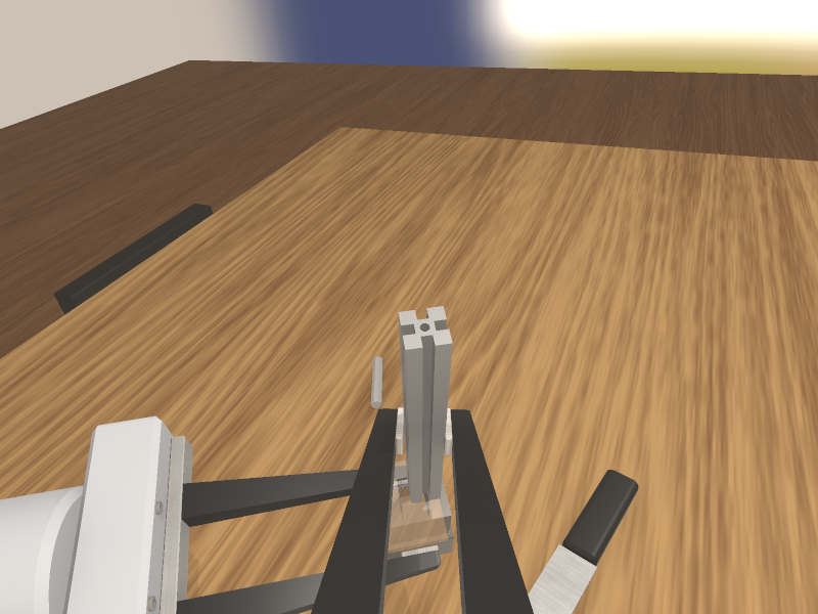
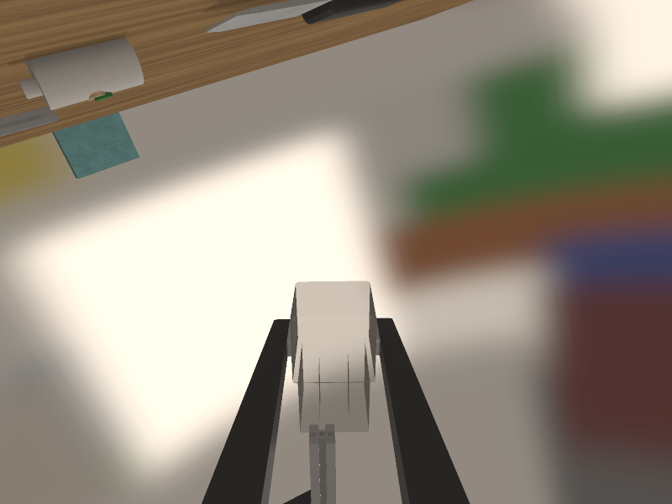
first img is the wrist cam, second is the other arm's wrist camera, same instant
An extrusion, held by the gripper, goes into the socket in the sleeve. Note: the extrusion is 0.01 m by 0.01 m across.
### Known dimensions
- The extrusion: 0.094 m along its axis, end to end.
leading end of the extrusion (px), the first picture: (423, 486)
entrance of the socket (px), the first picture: (412, 489)
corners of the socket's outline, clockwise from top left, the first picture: (396, 479), (423, 473), (429, 500), (401, 506)
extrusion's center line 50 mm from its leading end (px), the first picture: (423, 421)
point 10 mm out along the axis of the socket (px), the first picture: (412, 479)
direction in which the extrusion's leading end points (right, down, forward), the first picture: [0.02, 0.61, 0.79]
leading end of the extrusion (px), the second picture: (322, 433)
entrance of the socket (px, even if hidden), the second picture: (334, 408)
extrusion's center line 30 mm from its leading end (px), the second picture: (323, 490)
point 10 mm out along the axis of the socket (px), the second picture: (334, 429)
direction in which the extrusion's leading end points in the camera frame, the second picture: [-0.01, -0.93, -0.38]
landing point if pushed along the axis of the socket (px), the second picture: (321, 403)
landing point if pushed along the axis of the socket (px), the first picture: (423, 501)
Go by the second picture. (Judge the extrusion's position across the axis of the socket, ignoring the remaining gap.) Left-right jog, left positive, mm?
-4.8 mm
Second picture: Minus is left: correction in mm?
4.8 mm
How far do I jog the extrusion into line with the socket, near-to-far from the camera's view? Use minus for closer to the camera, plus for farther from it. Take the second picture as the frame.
-2.9 mm
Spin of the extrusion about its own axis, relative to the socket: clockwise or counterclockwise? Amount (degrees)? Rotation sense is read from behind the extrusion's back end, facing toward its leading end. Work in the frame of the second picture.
clockwise, 2°
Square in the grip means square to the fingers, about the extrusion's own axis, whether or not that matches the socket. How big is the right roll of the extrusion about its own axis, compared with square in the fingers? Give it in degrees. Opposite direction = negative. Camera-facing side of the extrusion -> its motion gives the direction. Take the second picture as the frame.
-10
